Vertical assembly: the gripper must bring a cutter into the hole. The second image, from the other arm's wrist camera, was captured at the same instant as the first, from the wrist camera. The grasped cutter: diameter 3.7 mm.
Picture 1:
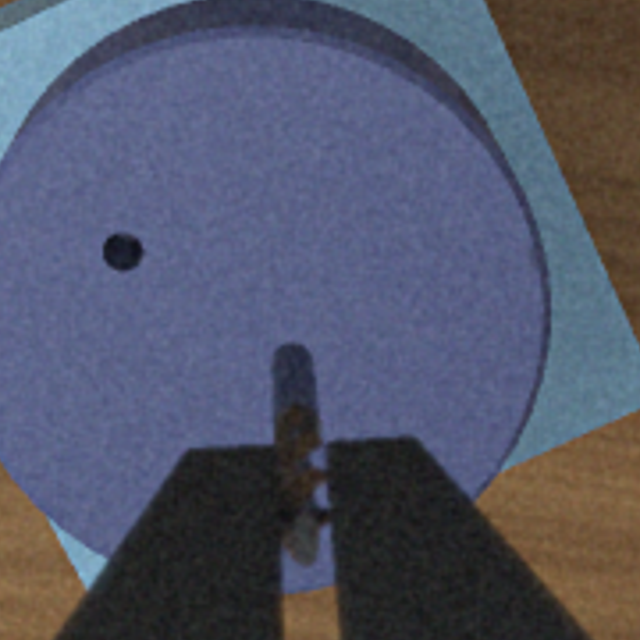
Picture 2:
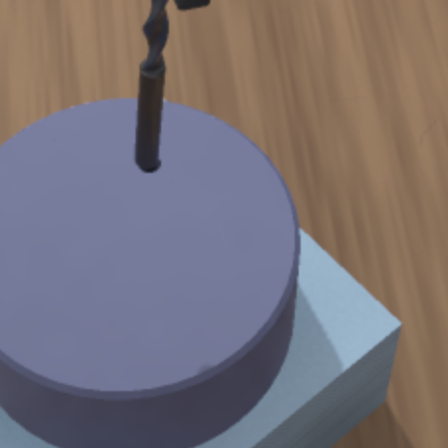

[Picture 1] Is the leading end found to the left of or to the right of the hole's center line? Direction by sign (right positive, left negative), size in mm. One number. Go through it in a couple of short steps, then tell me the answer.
Leading end at x=292, y=362, hole at x=123, y=252
Gap along the axis ≈ 24.6 mm
Pushed straight in, it lands at x=288, y=285
Its miss has a component of 168.4 px right
Scale that way ≈ 10.25 px/mm
Offset = 168.4 / 10.25 = 16.4 mm
=> +16.4
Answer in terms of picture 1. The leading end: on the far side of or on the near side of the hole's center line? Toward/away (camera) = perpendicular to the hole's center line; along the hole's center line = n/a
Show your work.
Picture 1: leading end at x=292, y=362, hole at x=123, y=252
Picture 2: leading end at x=146, y=160, hole at x=149, y=163
Let g be the gap along the axis, d the offset away from picture 1's camera, and s the offset to the right in picture 1
s ≈ 16.4 mm
In picture 1 it looks 5.6 mm out along the axis: 0.26 g + 0.95 d - 0.15 s = 5.6
In picture 2 it looks 0.6 mm out along the axis: 0.57 g - 0.06 d - 0.82 s = 0.6
Solving: g = 24.8 mm, d = 1.7 mm
=> Far side
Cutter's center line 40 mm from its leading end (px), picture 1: x=302, y=494
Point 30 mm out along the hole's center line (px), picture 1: x=99, y=343
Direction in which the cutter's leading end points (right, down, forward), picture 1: [-0.06, -0.19, 0.98]
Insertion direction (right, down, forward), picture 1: [-0.06, -0.27, 0.96]
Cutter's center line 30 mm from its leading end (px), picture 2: x=155, y=31
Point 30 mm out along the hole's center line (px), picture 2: x=142, y=54
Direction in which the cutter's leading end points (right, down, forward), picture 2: [-0.07, 0.63, 0.77]
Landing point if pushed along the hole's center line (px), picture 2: x=152, y=245
